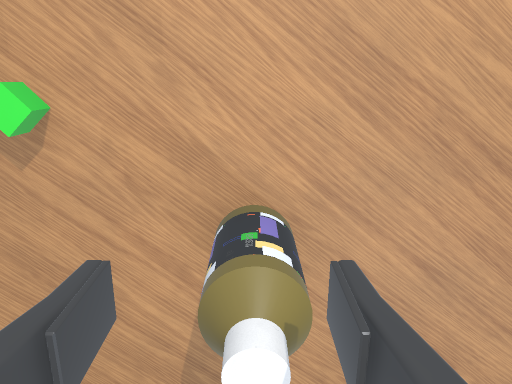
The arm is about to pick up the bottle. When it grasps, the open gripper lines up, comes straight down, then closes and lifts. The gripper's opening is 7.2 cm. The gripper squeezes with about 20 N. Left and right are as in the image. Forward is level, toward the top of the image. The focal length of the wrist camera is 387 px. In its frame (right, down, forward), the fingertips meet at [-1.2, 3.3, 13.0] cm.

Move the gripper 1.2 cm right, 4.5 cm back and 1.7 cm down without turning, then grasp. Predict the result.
It's held firmly, and lifts cleanly.

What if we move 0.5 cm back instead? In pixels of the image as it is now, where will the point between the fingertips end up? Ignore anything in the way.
[221, 303]

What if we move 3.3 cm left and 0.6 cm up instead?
[115, 300]
